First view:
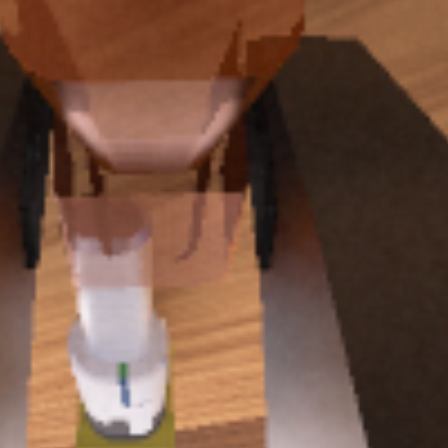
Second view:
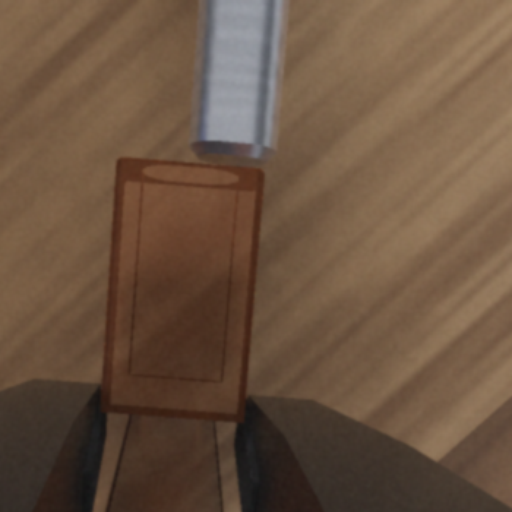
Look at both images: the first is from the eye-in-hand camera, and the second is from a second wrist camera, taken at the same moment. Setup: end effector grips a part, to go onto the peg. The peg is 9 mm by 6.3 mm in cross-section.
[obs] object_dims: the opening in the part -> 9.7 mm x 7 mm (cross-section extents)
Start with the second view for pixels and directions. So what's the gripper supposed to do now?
Turn the part 2° clockwise, as seen from its tail end. Move the part 4.0 mm right and 1.9 mm away from the camera. Then guide it straight on.
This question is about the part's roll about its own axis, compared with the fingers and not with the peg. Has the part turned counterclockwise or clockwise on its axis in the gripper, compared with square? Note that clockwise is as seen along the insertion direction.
Counterclockwise
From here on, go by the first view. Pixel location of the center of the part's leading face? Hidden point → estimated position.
(149, 229)
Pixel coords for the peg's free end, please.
(106, 219)
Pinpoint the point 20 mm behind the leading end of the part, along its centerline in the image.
(149, 142)
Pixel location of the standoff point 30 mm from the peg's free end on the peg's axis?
(91, 74)
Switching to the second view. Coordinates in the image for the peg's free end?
(231, 160)
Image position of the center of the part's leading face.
(190, 175)
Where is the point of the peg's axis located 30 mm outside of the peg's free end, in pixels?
(208, 452)
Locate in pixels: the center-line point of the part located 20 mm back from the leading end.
(175, 376)
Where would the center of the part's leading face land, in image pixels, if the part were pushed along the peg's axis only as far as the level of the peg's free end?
(192, 152)
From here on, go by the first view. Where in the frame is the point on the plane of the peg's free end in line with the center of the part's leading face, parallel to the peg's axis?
(149, 236)
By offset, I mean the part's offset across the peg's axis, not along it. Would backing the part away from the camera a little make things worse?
No
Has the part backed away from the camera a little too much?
No
